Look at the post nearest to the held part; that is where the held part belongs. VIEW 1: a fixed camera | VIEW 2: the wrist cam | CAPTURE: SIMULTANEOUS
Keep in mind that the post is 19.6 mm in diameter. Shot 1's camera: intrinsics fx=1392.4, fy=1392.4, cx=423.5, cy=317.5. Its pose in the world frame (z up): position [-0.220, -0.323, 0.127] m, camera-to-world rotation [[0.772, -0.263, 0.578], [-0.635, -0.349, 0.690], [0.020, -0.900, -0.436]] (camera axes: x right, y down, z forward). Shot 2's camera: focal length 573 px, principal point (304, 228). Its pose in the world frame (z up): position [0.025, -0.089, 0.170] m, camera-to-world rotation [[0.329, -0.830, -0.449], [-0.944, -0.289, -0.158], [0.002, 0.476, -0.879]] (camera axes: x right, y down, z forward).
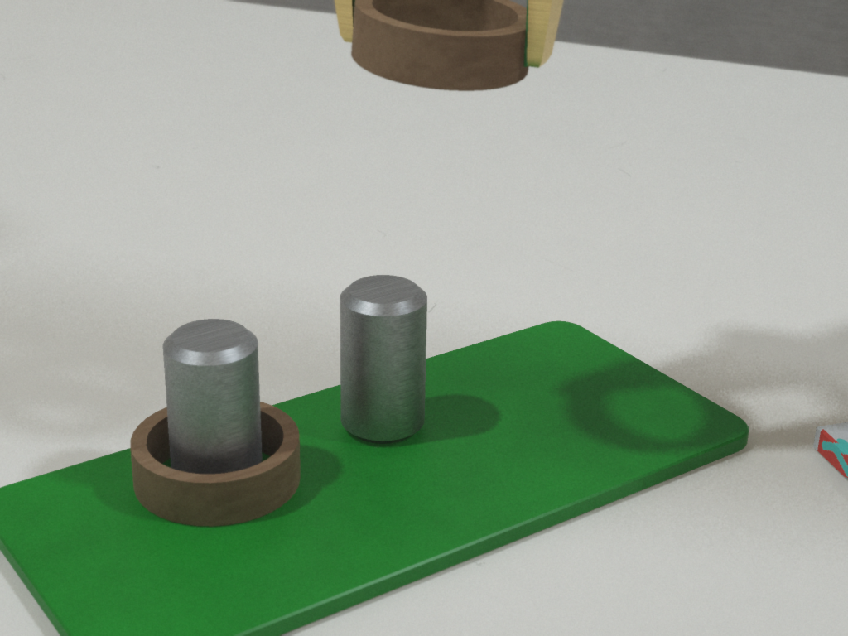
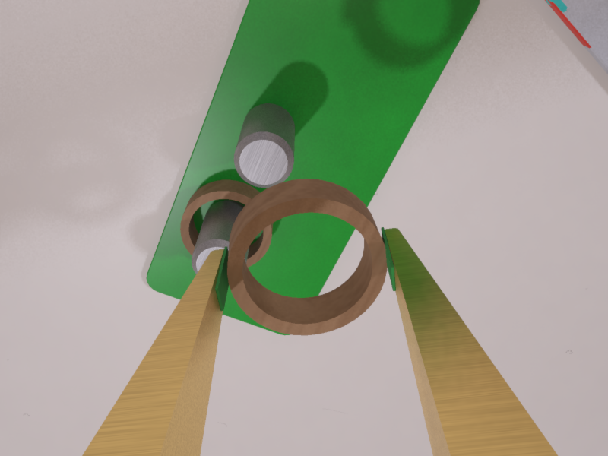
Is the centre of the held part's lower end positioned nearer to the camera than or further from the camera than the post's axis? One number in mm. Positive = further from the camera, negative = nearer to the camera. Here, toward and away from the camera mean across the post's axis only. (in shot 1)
-6.9
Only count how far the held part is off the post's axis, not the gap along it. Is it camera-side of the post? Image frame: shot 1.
Yes.
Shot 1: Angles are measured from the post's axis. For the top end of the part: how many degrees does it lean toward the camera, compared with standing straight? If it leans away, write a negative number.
+2°
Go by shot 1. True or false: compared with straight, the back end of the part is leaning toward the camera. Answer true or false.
true
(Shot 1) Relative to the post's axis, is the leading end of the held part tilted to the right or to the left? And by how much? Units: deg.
4° left
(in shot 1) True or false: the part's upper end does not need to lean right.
true
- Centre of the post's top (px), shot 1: (383, 289)
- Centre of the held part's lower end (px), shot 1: (439, 62)
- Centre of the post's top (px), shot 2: (263, 162)
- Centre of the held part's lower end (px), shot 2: (304, 247)
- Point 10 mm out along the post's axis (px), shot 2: (261, 174)
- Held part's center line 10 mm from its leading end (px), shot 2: (307, 269)
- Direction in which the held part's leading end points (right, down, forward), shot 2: [-0.08, -0.46, 0.88]
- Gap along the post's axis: 54.0 mm
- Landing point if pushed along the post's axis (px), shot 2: (303, 163)
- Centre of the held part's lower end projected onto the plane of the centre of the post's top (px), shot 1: (433, 303)
